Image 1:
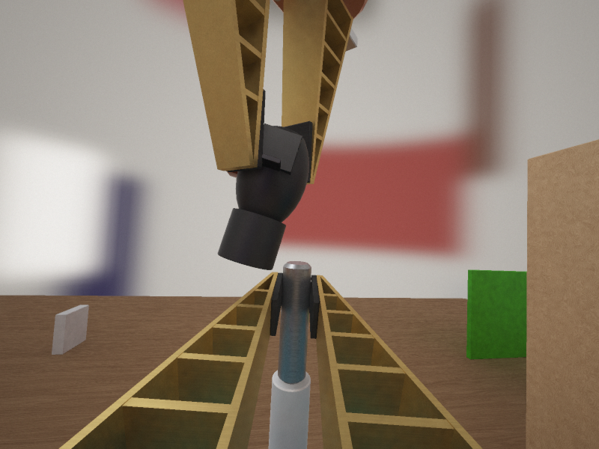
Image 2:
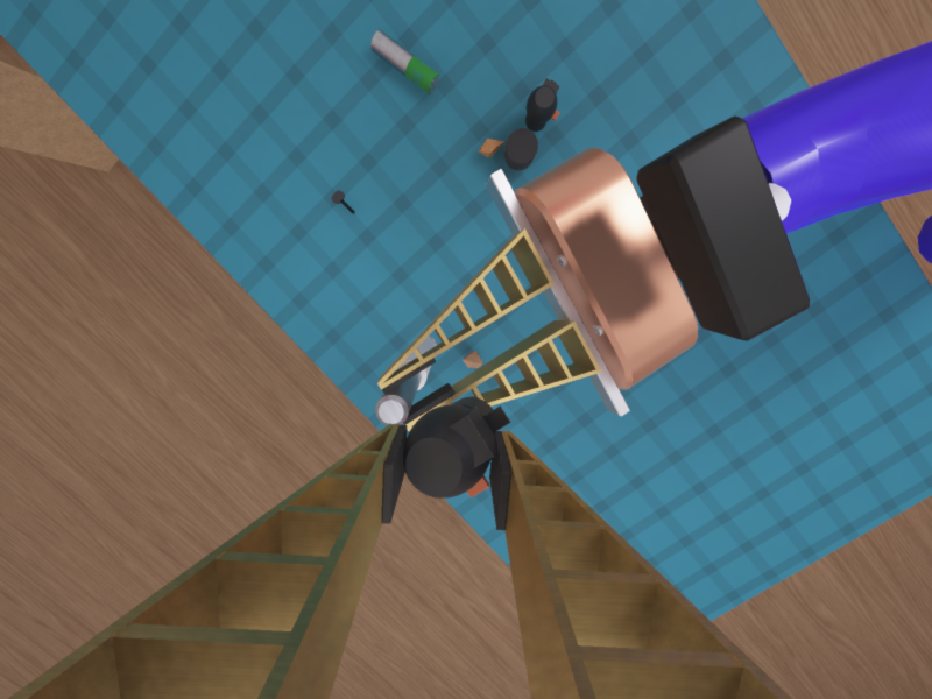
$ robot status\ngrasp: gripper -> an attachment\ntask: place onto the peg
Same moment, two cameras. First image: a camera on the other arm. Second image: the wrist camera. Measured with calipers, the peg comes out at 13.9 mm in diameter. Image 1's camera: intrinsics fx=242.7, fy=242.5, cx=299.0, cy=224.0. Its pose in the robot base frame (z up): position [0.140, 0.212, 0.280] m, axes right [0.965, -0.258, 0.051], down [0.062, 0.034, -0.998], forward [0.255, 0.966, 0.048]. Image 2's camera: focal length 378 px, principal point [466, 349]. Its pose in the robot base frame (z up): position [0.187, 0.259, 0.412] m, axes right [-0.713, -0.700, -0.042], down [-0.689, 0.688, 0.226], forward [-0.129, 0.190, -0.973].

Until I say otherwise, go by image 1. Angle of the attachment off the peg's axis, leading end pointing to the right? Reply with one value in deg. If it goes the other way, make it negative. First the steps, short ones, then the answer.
Leading end at [245, 261]
50 mm back along its center line: [284, 141]
If it were straight, that would be at [252, 129]
The difference has a component of 32.7 px to the right
At about 2.61 px/mm, that's 32.7 / 2.61 = 12.5 mm
Its rear end leans asin(12.5 / 50) = 14° that way, so its leading end points to the left
Final answer: -14
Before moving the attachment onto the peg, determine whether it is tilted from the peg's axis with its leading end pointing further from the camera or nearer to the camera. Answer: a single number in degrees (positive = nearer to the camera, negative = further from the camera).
6
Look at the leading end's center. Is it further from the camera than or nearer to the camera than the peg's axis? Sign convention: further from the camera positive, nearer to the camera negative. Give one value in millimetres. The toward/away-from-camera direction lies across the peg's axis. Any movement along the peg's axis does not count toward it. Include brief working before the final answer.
Image 1: leading end at [245, 261], peg at [297, 262]
Image 2: leading end at [471, 422], peg at [391, 412]
Let g be the gap along the axis, d the offset away from image 1's camera, and s the offset to the right in image 1
s ≈ -22.2 mm
In image 1 it looks -0.7 mm out along the axis: 0.99 g + 0.17 d + 0.02 s = -0.7
In image 2 it looks -10.1 mm out along the axis: 0.39 g + 0.83 d - 0.41 s = -10.1
Solving: g = 4.0 mm, d = -25.0 mm
Final answer: -25.0
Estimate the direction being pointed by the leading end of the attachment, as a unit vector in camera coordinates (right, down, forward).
[-0.29, 0.95, -0.11]
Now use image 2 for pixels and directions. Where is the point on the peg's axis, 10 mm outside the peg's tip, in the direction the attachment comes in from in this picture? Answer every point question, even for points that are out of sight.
[386, 421]
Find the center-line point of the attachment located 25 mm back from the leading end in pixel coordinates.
[456, 439]
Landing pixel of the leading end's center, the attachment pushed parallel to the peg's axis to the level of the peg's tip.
[471, 419]
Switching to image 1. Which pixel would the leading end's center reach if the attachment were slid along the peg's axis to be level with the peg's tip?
[244, 272]
